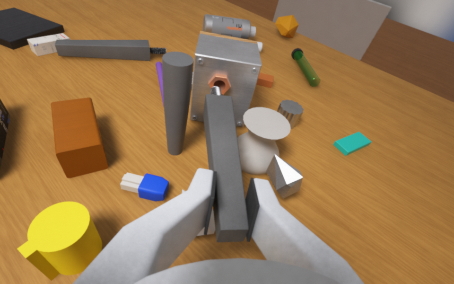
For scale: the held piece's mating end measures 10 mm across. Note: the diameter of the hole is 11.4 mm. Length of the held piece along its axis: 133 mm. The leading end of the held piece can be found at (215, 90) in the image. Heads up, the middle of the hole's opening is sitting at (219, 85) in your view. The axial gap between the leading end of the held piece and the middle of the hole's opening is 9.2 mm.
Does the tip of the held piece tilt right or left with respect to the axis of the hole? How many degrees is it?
6.1 degrees left
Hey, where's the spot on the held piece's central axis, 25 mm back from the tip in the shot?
(217, 107)
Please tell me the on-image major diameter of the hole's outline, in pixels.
12
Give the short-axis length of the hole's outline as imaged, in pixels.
11
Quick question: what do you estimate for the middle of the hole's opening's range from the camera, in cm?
22.8 cm
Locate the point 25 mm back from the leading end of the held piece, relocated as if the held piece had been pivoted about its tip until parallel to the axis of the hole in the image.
(214, 107)
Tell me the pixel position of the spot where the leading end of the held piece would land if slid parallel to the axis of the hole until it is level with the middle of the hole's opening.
(215, 85)
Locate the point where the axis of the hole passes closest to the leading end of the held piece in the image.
(219, 91)
